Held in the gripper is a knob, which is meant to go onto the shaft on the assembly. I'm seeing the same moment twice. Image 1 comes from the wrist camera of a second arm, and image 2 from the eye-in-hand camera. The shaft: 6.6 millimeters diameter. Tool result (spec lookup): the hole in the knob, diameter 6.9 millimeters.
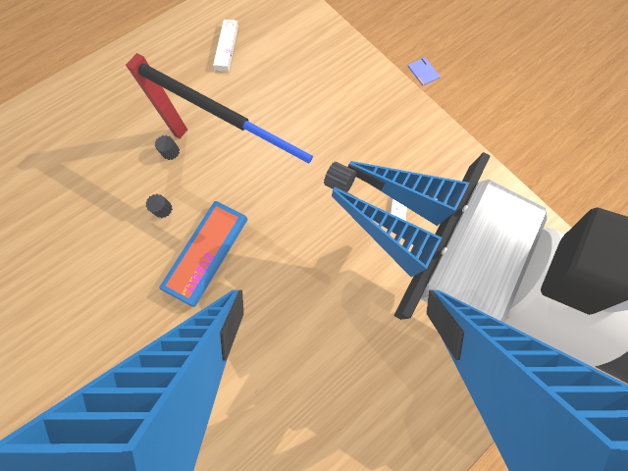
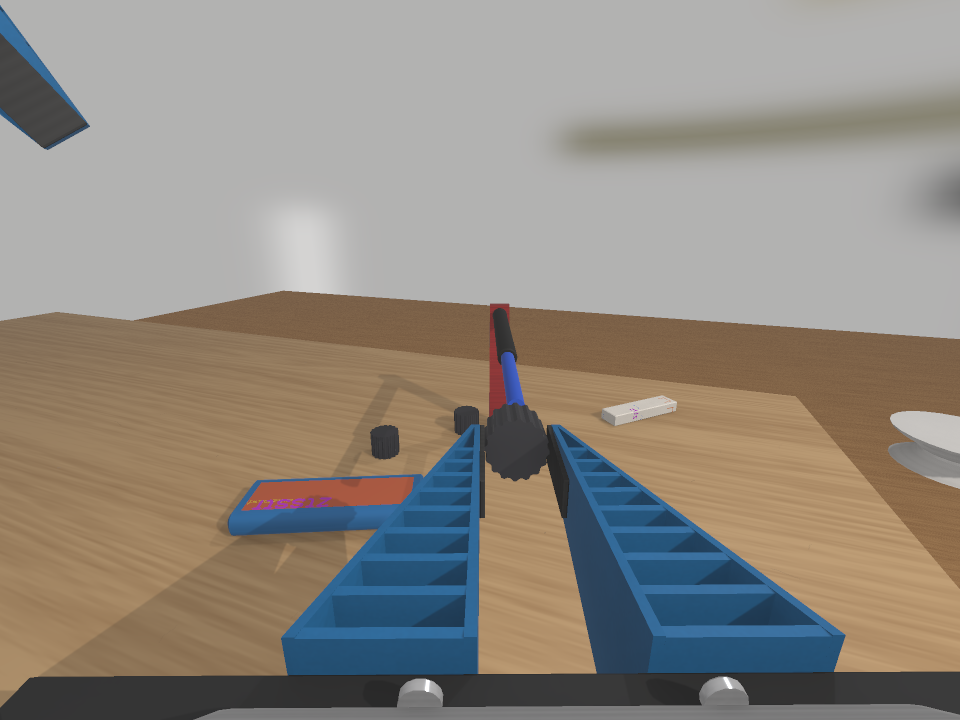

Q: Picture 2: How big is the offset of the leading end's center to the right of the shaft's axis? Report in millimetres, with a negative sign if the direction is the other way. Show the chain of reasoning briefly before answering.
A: Leading end at [513, 430], shaft at [516, 407]
Gap along the axis ≈ 18.2 mm
Pushed straight on, it lands at [510, 407]
Its miss has a component of 6.0 px to the left
Scale that way ≈ 2.72 px/mm
Offset = 6.0 / 2.72 = 2.2 mm
Answer: -2.2
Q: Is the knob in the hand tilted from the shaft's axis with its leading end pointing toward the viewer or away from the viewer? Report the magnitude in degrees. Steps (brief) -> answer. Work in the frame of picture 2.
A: Leading end at [513, 430]
10 mm back along its center line: [515, 441]
If it were straight, that would be at [515, 445]
The difference has a component of 3.6 px toward the viewer
At about 2.92 px/mm, that's 3.6 / 2.92 = 1.2 mm
Its rear end leans asin(1.2 / 10) = 7° that way, so its leading end points away from the viewer
Answer: away, 7°
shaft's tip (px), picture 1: [310, 159]
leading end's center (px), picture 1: [330, 173]
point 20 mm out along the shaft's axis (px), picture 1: [333, 172]
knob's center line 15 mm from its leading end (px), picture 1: [348, 182]
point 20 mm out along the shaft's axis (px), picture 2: [520, 432]
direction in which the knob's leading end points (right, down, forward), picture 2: [0.00, -0.18, 0.98]
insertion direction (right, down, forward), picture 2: [-0.01, -0.30, 0.96]
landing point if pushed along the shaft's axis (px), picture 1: [309, 162]
